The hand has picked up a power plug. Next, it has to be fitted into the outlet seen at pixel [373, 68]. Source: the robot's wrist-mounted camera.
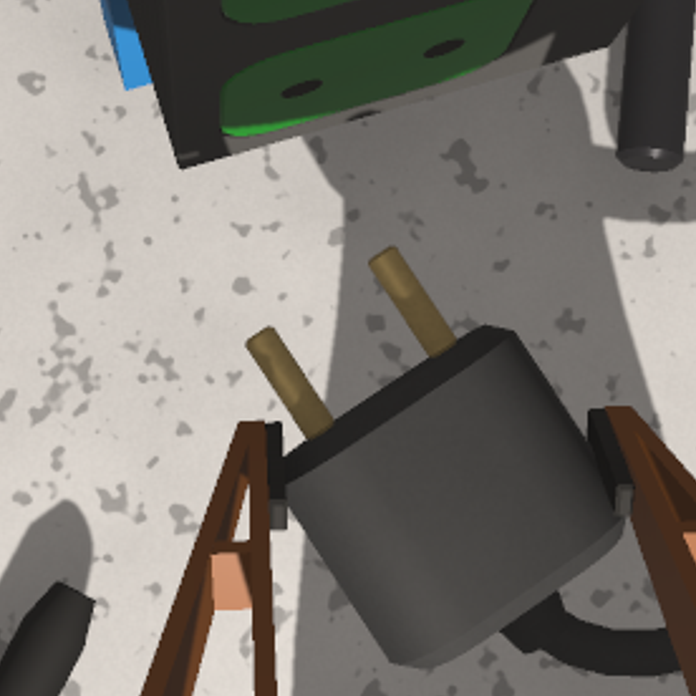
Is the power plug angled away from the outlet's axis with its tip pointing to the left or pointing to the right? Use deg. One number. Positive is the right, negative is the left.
-15
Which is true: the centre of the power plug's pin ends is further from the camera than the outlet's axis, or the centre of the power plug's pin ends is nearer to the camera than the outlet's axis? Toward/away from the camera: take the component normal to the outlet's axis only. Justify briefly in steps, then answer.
Tip at (318, 292), outlet at (373, 68)
Gap along the axis ≈ 24.1 mm
Pushed straight in, it lands at (263, 119)
Its miss has a component of 13.8 px further from the camera
Scale that way ≈ 2.11 px/mm
Offset = 13.8 / 2.11 = 6.5 mm
So: further
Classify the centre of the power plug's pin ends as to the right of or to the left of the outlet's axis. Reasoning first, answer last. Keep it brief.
Tip at (318, 292), outlet at (373, 68)
Gap along the axis ≈ 24.1 mm
Pushed straight in, it lands at (263, 119)
Its miss has a component of 119.9 px to the left
Scale that way ≈ 7.77 px/mm
Offset = 119.9 / 7.77 = 15.4 mm
So: left
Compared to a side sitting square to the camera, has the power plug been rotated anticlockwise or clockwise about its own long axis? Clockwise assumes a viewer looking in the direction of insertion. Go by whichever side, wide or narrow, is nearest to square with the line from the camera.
clockwise
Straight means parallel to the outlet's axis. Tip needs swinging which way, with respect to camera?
Away from the camera.
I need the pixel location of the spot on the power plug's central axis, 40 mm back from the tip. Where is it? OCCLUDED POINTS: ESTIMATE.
(491, 554)
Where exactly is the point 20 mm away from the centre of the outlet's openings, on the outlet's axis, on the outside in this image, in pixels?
(422, 216)
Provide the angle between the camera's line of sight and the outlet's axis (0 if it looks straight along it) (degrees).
74°
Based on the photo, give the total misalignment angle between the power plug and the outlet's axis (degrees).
17°
